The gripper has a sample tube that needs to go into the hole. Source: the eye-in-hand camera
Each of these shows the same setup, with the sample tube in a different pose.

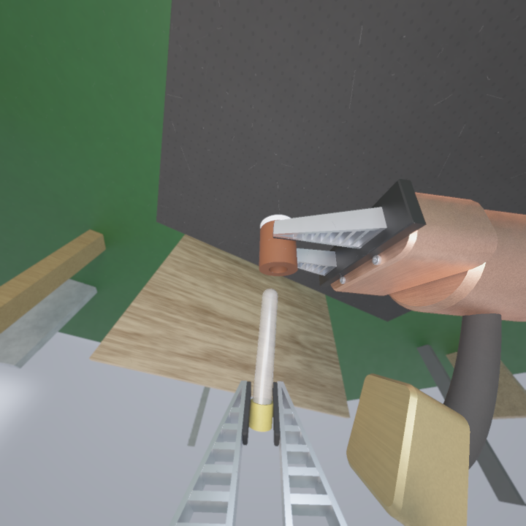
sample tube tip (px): (270, 288)
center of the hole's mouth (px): (278, 269)

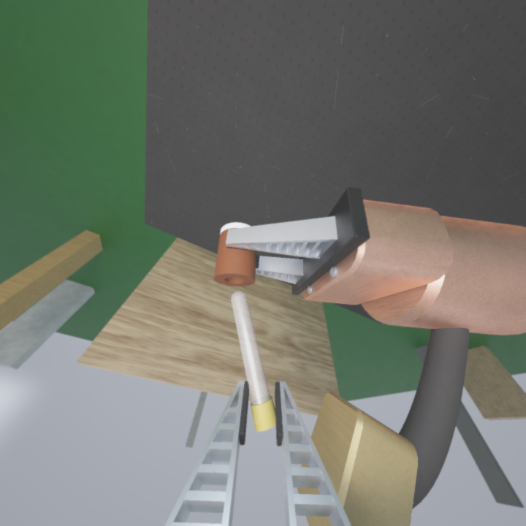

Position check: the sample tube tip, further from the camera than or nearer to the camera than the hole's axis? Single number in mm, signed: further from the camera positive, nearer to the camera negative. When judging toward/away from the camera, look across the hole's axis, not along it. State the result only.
+3

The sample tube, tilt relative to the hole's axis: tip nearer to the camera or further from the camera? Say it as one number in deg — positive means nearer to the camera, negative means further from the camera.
-3
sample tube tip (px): (237, 291)
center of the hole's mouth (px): (234, 280)

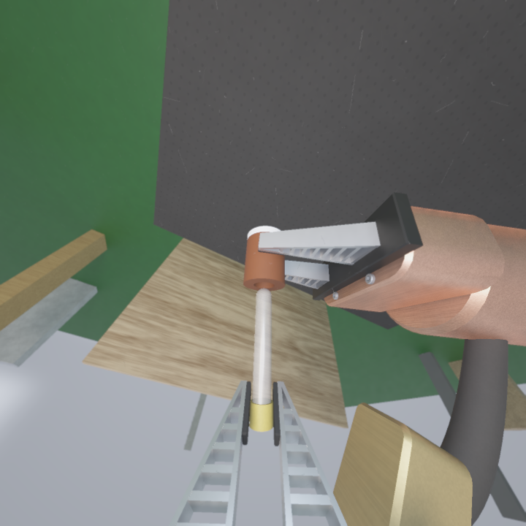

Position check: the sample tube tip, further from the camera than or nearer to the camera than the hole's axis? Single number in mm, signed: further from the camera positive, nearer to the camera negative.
+4

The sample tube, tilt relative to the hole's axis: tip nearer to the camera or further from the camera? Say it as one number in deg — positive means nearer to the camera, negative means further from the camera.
+1
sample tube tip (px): (264, 288)
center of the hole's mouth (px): (264, 285)

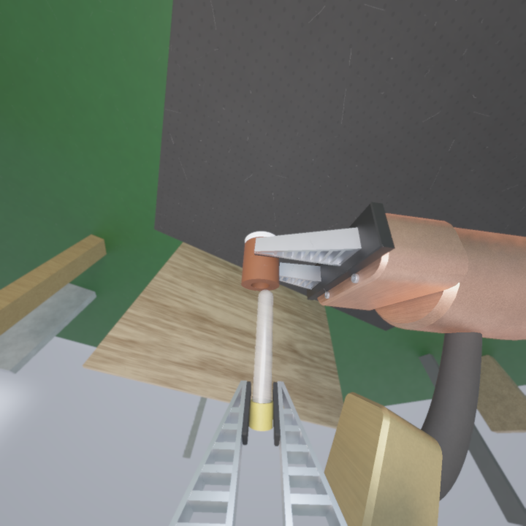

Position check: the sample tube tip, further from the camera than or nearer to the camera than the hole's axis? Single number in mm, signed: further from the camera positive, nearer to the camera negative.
-1

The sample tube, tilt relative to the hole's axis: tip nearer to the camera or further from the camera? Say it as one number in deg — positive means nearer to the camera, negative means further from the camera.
-2
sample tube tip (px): (266, 290)
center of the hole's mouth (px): (260, 285)

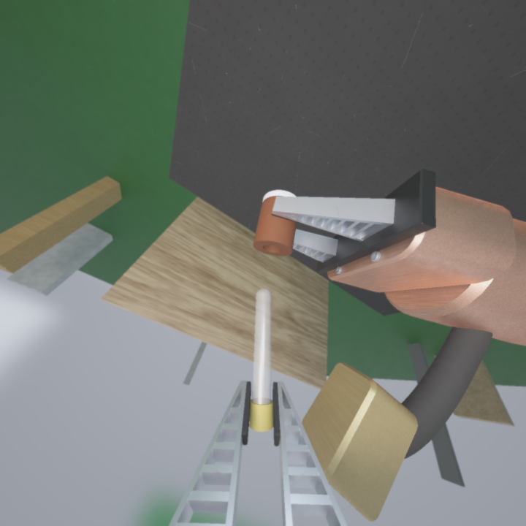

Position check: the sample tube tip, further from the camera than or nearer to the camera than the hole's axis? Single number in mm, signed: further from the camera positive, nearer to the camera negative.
+4

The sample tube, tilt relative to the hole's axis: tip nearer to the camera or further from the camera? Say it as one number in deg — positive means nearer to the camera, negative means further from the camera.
-9
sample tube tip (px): (264, 288)
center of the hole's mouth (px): (272, 249)

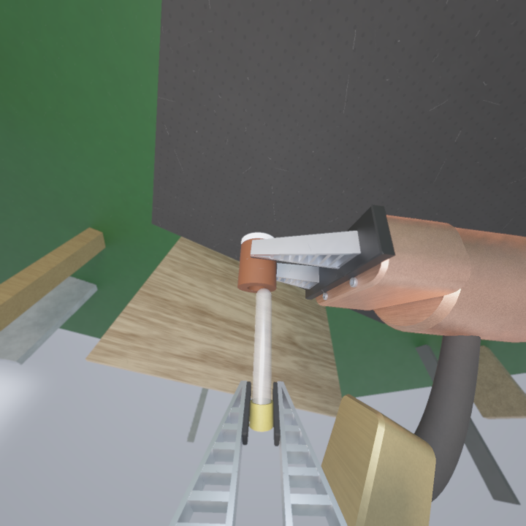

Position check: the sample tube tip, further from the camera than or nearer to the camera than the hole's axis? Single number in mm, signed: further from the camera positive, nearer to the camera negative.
-4

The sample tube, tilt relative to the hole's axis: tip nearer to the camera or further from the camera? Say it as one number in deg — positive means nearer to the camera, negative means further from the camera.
-1
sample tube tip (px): (264, 288)
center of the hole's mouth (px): (256, 288)
